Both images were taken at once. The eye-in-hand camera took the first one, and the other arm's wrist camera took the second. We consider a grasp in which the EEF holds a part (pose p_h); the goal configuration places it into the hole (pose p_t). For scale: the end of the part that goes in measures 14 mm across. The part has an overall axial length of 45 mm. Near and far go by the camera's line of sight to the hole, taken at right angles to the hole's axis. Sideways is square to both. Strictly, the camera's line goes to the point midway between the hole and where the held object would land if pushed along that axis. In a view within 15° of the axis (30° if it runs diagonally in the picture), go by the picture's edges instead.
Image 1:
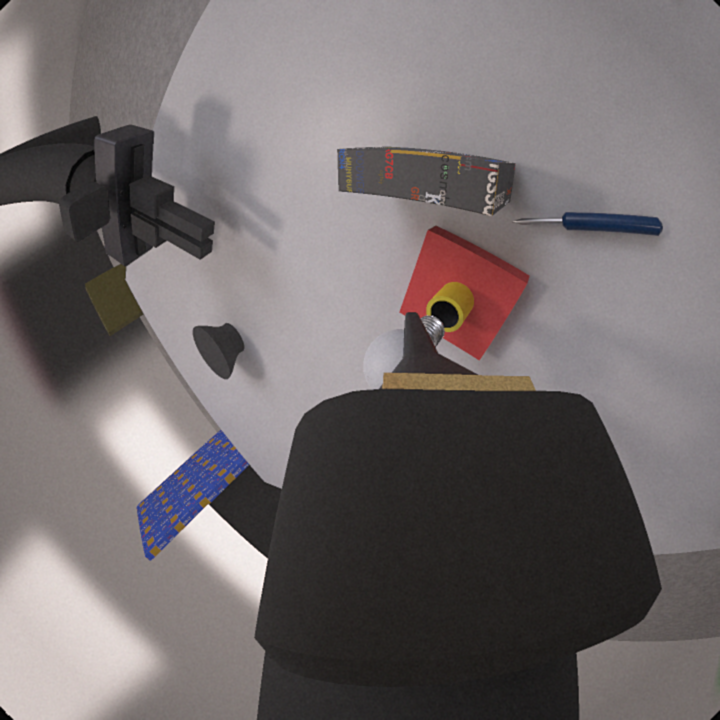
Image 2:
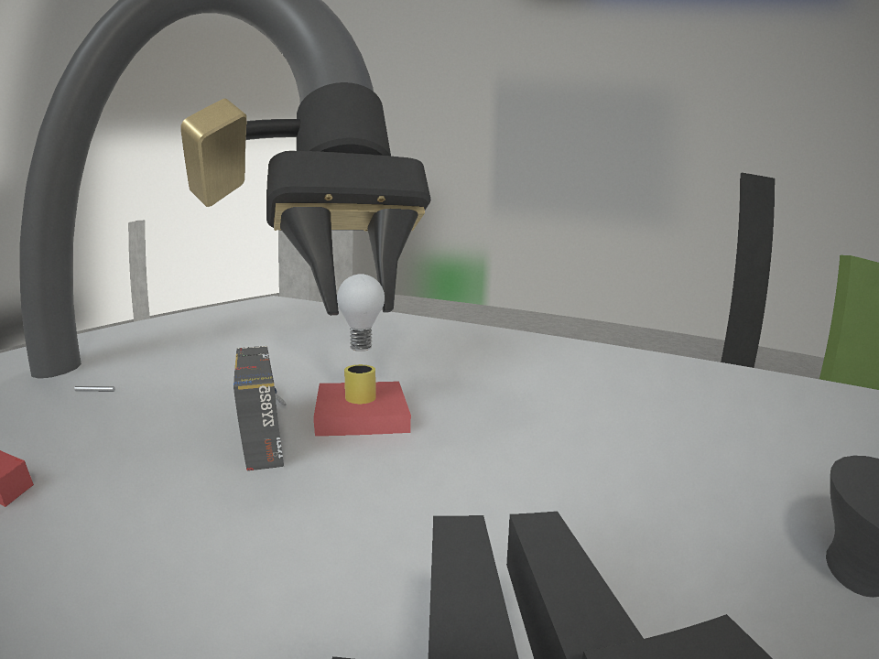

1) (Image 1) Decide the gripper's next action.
Move the part 1 mm right and 1 mm to the near side. Then guide it straight in.
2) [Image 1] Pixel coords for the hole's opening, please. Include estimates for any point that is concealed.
(444, 314)
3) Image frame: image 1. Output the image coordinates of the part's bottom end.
(431, 328)
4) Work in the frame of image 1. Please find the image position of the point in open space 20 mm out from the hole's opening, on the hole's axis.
(428, 334)
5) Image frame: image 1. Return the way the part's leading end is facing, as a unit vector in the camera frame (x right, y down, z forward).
[0.55, -0.54, 0.63]
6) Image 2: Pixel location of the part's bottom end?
(360, 348)
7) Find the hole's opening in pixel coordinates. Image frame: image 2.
(359, 369)
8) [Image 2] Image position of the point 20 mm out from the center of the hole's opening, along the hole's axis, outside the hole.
(359, 338)
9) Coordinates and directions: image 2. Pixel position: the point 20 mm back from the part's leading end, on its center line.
(360, 316)
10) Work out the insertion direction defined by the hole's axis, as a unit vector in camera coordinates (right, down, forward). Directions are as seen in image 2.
[-0.04, 0.97, 0.24]
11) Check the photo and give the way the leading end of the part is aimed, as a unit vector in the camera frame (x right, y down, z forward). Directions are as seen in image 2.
[-0.04, 0.97, 0.24]
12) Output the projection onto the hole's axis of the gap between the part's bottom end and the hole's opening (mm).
14 mm
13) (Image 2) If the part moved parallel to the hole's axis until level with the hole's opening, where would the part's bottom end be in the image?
(361, 369)
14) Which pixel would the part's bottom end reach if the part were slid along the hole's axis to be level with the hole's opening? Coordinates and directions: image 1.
(442, 314)
